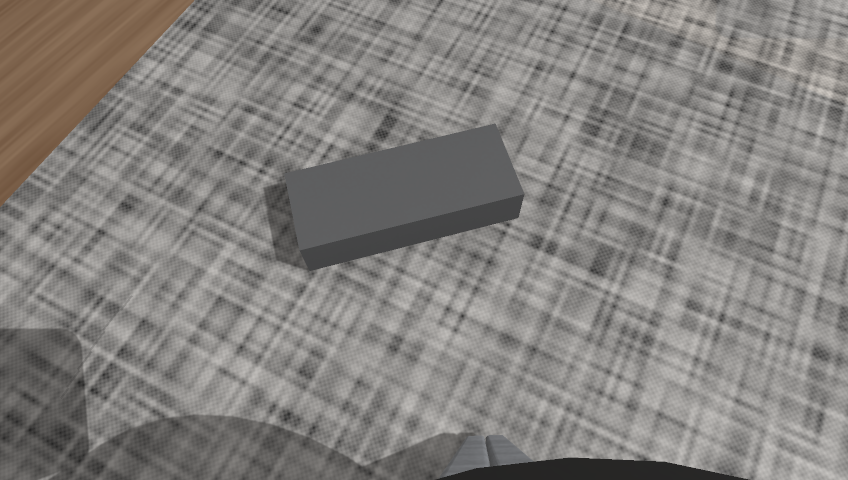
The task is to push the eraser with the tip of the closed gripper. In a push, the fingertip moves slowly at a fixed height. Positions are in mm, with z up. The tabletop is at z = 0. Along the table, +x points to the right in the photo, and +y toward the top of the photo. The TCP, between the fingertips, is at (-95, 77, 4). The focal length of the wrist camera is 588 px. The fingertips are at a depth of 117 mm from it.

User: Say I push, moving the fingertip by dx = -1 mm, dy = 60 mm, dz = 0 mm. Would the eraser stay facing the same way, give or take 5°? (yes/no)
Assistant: no
